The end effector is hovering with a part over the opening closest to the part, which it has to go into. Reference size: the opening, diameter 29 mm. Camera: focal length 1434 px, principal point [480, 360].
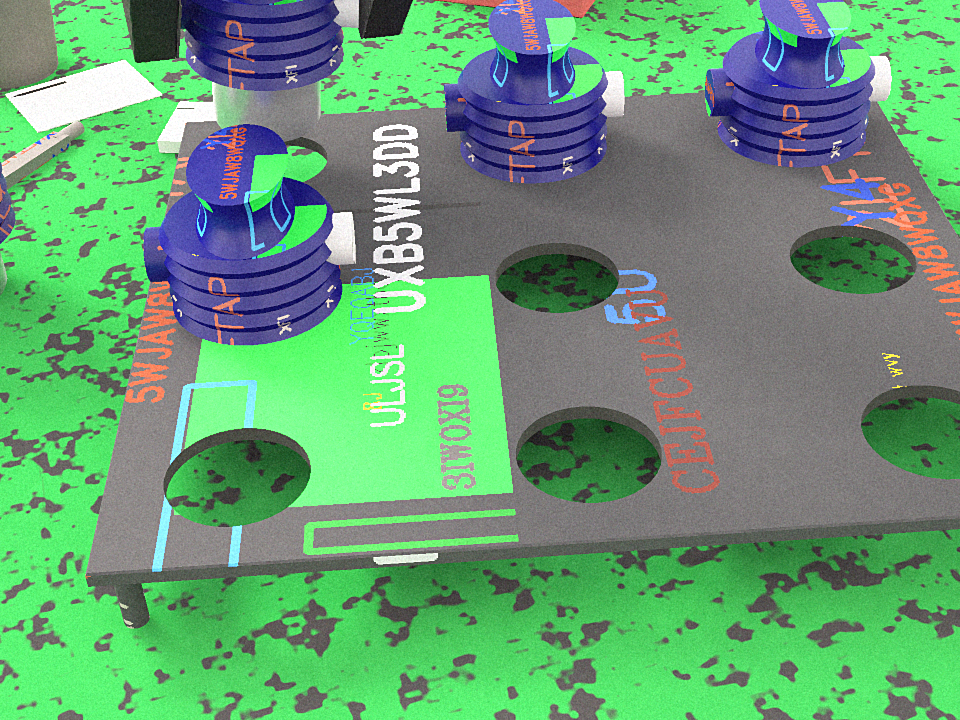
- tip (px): [267, 117]
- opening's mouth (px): [273, 161]
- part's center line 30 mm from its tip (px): [263, 9]
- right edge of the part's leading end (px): [317, 115]
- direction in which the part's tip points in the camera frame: [-0.06, 0.77, 0.63]
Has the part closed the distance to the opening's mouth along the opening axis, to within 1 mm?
no
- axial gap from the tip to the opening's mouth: 15 mm
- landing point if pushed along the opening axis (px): [274, 167]
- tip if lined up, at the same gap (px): [266, 111]
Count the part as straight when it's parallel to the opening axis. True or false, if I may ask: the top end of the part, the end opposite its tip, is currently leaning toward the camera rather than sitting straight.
True
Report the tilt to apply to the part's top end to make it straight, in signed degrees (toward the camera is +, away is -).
-3°
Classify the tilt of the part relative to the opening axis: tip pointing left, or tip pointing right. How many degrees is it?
left, 5°
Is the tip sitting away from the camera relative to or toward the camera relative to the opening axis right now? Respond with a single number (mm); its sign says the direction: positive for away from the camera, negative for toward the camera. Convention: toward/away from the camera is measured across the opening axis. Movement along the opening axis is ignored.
-3
